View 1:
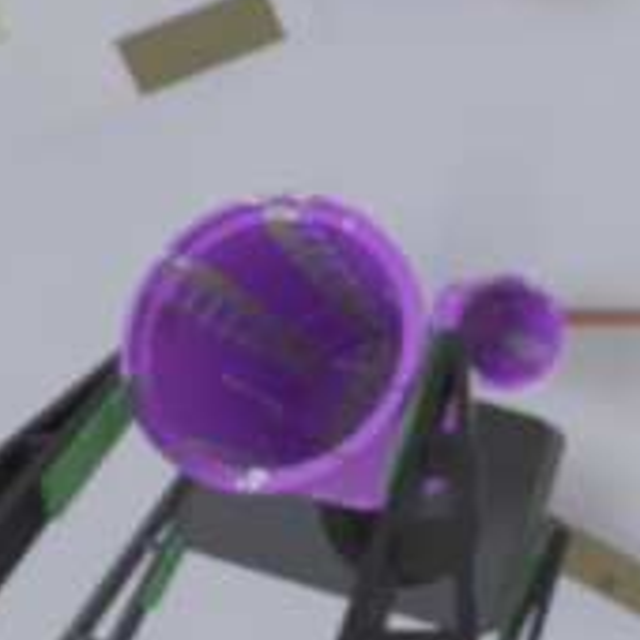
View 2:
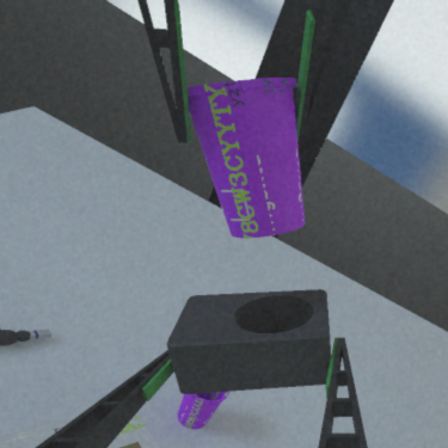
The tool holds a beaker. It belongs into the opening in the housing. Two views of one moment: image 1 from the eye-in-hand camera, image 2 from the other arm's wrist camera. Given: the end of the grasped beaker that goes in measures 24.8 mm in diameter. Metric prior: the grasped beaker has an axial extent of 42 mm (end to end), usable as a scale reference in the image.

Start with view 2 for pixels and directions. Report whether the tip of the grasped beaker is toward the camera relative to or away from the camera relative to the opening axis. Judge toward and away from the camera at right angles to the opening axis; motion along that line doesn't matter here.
away
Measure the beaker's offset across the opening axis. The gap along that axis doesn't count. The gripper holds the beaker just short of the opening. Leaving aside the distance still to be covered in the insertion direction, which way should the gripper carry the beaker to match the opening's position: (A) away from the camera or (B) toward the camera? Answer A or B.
B
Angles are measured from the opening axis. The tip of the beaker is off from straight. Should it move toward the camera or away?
away
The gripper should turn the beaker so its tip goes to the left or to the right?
So the tip goes to the left.
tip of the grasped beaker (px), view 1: (385, 420)
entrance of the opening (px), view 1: (405, 497)
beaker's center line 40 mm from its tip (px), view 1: (276, 341)
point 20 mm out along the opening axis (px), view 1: (372, 492)
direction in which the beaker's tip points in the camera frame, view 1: [0.13, 0.29, 0.95]
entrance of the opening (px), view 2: (274, 313)
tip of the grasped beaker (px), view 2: (268, 228)
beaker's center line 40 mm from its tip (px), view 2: (240, 93)
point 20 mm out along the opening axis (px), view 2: (267, 259)
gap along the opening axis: 26.9 mm
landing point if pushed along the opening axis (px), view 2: (277, 299)
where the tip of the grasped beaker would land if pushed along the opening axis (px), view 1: (427, 435)
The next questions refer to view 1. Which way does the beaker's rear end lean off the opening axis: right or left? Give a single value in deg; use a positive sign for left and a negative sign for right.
4
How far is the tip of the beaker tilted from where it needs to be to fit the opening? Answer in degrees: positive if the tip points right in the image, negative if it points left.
+4°
